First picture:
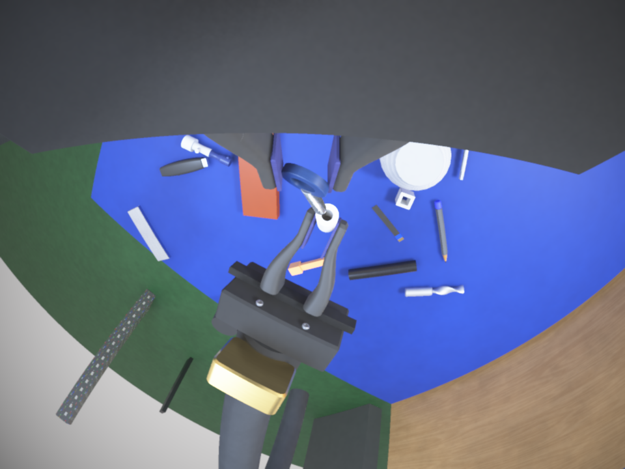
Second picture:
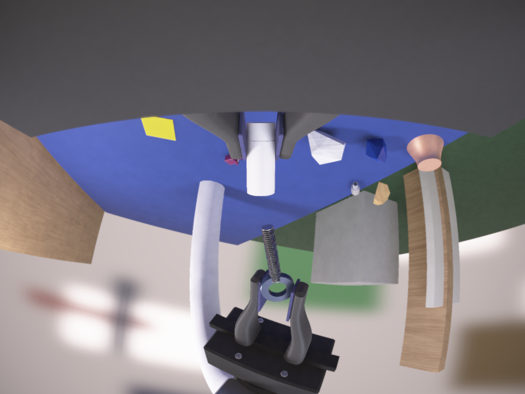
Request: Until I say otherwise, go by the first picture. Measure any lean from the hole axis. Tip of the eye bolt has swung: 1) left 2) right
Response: 2
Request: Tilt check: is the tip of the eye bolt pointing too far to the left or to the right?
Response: right
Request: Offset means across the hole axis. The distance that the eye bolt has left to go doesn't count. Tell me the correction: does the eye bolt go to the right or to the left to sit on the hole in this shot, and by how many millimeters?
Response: To the right, 3.2 millimeters
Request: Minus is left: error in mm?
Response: -3.2 mm
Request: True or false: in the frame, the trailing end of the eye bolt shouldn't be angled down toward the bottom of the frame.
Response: False
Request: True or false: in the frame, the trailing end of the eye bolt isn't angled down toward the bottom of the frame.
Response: True
